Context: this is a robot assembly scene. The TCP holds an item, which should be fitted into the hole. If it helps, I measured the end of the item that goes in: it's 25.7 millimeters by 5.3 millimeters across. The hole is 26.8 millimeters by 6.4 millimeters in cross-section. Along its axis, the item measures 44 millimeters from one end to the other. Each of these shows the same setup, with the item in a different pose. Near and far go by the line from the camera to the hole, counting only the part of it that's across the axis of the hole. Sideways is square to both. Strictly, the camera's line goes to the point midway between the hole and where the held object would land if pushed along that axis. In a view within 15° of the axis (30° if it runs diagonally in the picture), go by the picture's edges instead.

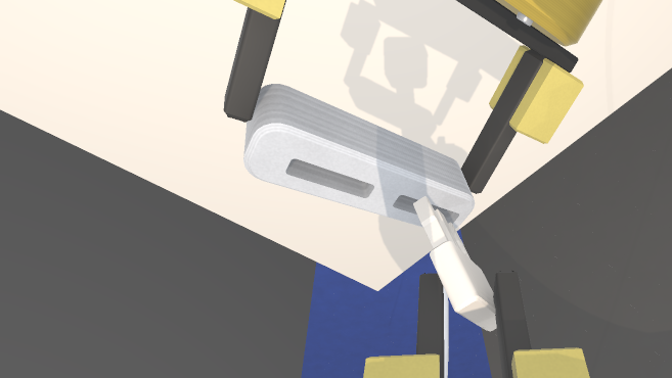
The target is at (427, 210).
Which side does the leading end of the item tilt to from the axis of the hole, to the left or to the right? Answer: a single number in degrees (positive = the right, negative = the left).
-6
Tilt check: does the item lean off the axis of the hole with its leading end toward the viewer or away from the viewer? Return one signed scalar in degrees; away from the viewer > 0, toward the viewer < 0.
-6
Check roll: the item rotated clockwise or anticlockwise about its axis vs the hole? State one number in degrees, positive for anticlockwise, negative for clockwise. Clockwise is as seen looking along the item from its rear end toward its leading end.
-27
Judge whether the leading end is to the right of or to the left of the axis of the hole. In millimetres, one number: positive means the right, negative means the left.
2
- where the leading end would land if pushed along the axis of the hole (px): (431, 206)

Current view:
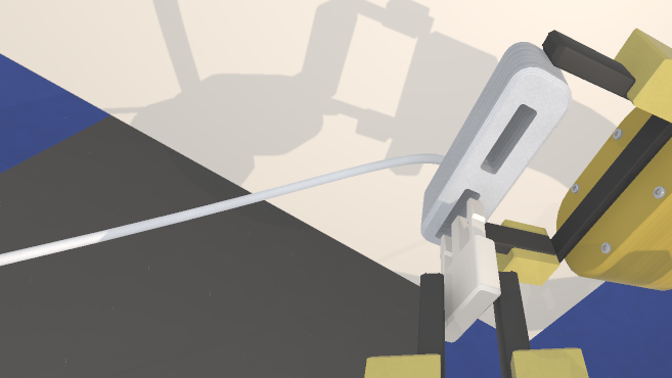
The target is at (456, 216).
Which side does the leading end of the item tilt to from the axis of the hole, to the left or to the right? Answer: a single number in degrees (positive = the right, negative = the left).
-2
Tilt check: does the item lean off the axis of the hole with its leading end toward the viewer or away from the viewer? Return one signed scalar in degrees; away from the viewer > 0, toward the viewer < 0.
-1
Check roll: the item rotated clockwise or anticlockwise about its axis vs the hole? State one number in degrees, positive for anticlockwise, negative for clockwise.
-2
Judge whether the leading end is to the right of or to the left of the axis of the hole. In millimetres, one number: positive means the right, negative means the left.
1
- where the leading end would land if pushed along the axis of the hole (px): (460, 219)

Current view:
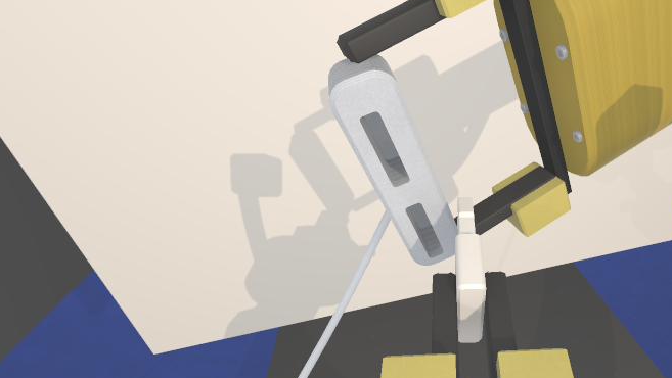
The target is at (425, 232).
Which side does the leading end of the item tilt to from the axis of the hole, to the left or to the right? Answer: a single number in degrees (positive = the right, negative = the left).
14
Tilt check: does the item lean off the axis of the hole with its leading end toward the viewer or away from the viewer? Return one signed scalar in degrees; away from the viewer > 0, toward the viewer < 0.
-3
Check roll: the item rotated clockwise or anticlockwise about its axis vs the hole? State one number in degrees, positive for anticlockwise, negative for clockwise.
-17
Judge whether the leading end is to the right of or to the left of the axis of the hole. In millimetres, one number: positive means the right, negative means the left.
15
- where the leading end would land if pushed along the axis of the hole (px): (461, 215)

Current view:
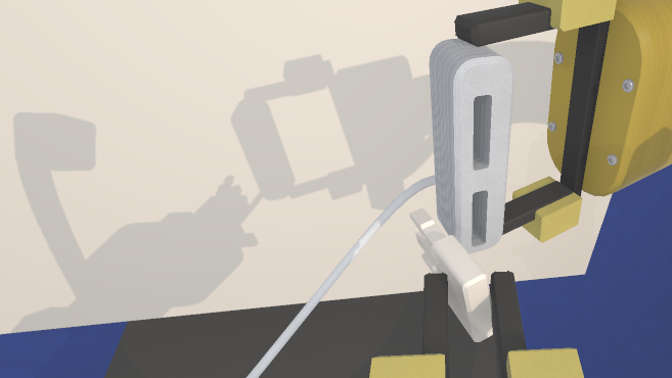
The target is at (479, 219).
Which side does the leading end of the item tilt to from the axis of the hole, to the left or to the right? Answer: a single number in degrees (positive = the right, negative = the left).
-5
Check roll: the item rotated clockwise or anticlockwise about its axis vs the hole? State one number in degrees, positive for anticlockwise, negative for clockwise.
8
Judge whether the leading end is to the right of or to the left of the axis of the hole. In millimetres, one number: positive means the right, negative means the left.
-21
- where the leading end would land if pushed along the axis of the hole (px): (422, 233)
